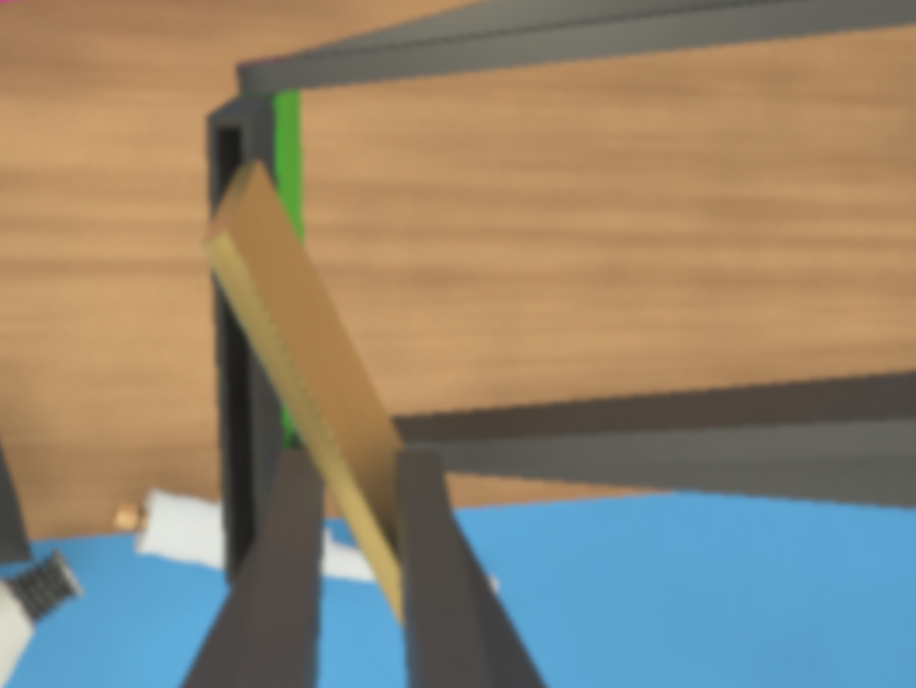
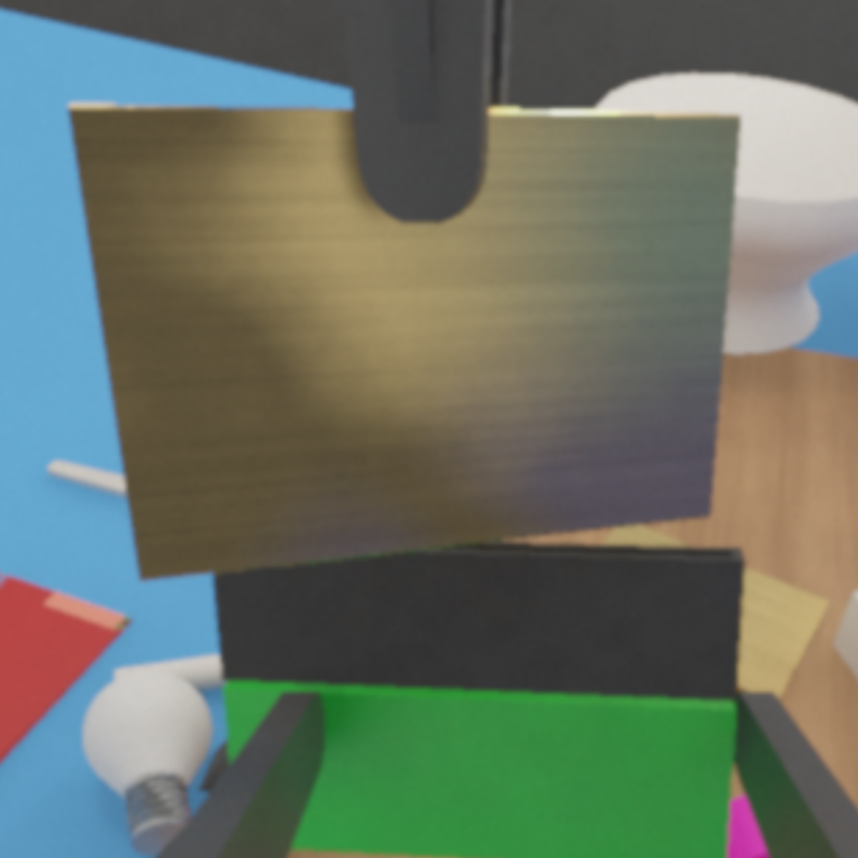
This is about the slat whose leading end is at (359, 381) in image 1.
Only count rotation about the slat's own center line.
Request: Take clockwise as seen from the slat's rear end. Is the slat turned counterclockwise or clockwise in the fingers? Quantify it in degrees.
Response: counterclockwise, 25.1°
